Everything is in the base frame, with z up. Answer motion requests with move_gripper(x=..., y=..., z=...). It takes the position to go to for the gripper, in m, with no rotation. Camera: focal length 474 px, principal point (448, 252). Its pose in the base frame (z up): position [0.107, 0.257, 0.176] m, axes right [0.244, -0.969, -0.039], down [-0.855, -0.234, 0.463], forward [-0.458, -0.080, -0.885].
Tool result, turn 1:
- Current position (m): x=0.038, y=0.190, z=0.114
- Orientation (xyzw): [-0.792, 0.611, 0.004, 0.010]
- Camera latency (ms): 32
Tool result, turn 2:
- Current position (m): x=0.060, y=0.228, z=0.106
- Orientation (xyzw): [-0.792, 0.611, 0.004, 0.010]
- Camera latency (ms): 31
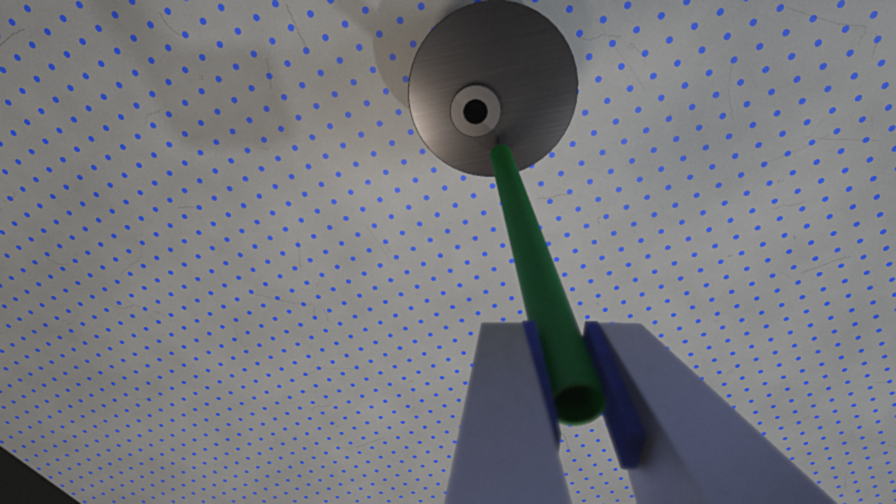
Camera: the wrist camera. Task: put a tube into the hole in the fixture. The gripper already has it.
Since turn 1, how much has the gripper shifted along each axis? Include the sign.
x=0.022, y=0.038, z=-0.008

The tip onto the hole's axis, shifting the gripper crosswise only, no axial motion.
move_gripper(x=0.073, y=0.242, z=0.106)
